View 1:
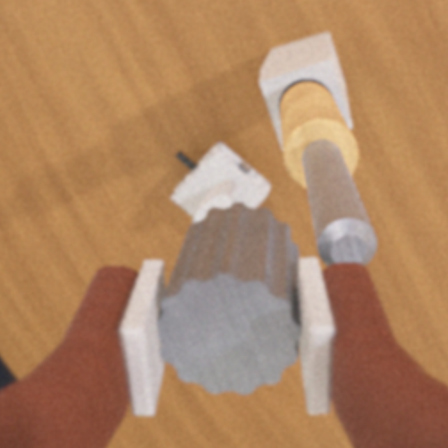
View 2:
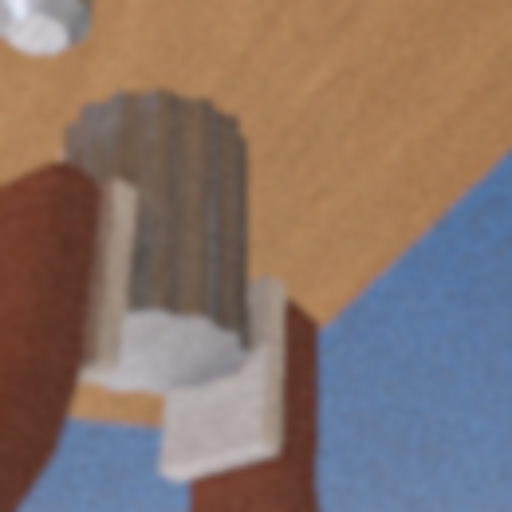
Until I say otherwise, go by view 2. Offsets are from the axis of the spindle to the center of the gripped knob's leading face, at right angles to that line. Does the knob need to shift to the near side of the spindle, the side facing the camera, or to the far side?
near
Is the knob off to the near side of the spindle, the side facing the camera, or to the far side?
far
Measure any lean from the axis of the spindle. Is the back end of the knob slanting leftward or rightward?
It slants rightward.
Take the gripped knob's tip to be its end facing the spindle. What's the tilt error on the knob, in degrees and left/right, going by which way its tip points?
2° left
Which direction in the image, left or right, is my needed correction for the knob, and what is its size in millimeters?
Left, 11.2 mm
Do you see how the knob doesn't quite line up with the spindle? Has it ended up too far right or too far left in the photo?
It's ended up too far right.
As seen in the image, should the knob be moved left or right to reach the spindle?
Left
